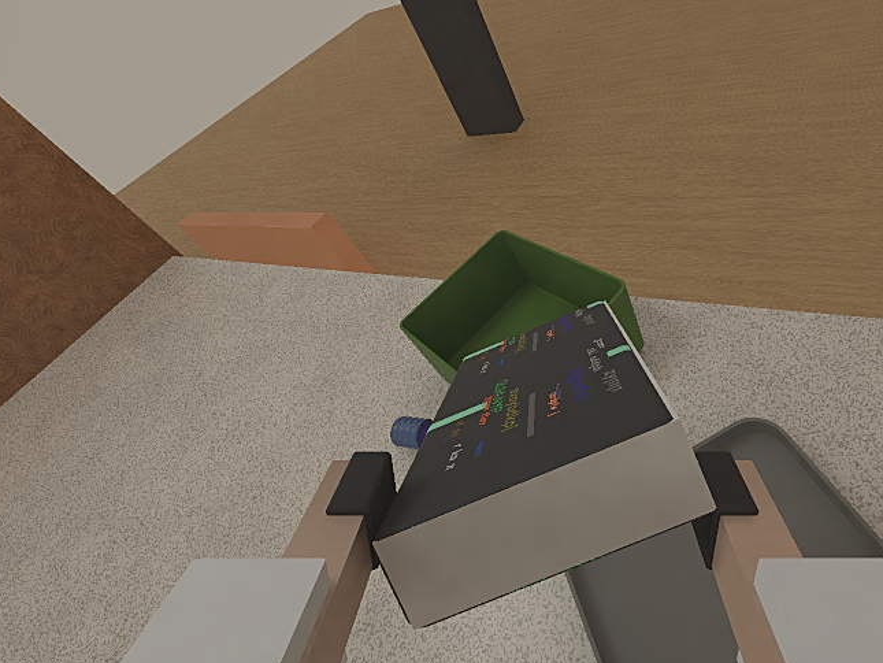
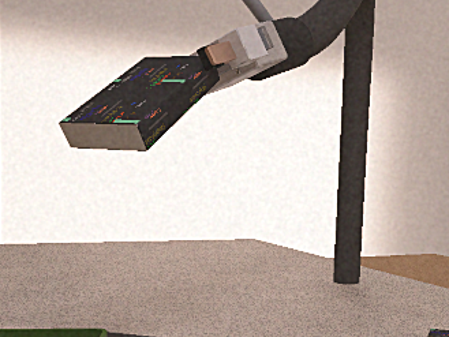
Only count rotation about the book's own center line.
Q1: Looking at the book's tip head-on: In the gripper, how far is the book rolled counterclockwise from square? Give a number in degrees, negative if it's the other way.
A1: -23
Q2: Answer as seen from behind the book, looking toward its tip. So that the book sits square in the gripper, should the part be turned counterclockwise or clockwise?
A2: Clockwise
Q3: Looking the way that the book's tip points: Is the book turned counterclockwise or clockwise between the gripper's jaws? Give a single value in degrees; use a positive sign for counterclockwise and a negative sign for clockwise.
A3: 23
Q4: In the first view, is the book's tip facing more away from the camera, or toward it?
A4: Away
